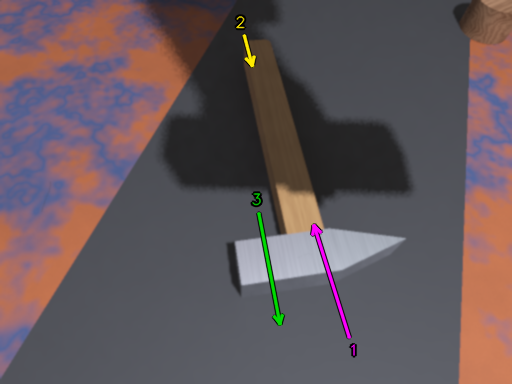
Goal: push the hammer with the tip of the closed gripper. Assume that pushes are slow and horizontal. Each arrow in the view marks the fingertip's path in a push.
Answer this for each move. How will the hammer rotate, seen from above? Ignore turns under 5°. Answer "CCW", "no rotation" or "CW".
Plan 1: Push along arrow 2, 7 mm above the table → no rotation
